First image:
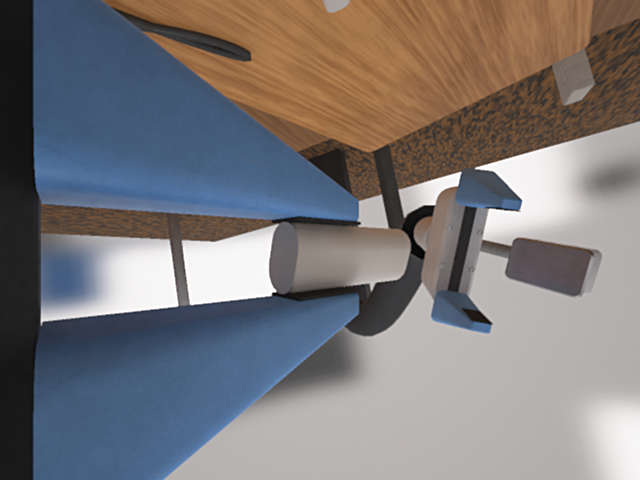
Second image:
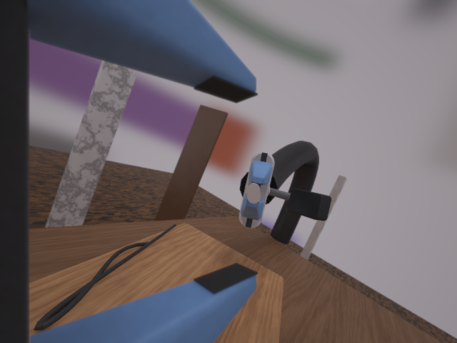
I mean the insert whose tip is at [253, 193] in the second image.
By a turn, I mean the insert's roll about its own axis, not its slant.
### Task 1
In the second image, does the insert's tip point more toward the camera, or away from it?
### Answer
Toward
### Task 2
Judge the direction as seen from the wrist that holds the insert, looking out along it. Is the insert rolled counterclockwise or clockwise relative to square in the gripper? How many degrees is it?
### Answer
Clockwise, 16°
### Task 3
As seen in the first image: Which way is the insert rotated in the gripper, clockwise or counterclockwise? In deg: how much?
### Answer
Clockwise, 16°
